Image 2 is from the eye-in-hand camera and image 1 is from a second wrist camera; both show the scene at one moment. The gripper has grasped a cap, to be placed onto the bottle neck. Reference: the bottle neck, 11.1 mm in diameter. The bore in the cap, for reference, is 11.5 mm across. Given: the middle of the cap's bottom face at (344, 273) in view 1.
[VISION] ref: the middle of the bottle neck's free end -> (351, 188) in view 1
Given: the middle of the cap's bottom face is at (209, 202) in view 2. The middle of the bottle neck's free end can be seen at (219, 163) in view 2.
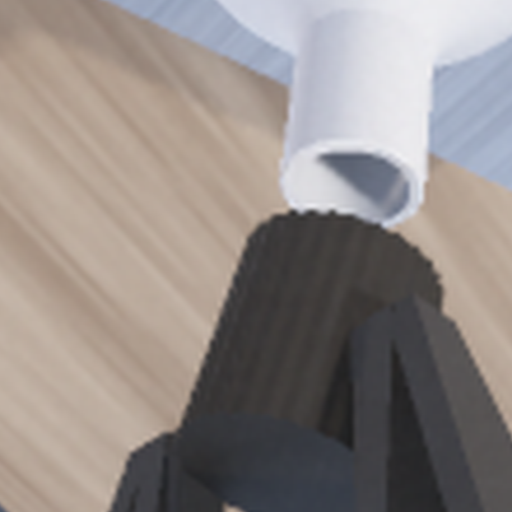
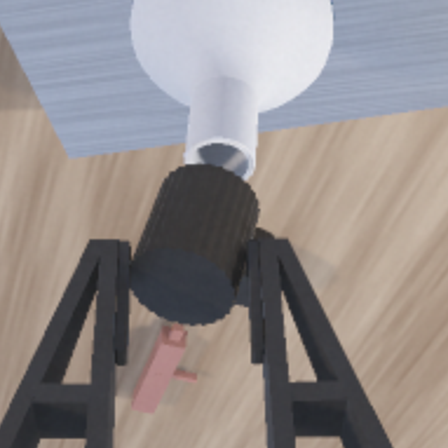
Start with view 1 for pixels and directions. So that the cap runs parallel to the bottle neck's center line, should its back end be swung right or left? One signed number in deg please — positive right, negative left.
10.2
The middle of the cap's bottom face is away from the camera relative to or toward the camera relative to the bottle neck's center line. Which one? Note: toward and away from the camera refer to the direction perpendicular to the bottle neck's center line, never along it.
away
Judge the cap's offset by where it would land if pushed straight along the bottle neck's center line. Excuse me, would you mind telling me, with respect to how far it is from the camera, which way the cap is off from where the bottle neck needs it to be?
Too far from the camera
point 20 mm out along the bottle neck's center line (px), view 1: (330, 409)
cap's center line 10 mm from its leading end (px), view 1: (308, 384)
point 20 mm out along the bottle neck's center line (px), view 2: (210, 267)
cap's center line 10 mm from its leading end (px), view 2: (193, 249)
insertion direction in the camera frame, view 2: [0.09, -0.69, 0.72]
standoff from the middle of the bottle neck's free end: 7 mm
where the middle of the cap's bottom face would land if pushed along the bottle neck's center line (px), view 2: (212, 167)
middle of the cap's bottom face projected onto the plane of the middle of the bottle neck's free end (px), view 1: (351, 201)
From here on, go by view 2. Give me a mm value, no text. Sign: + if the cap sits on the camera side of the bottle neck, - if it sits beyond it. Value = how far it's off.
-1
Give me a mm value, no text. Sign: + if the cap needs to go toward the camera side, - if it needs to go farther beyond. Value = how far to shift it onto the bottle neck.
1
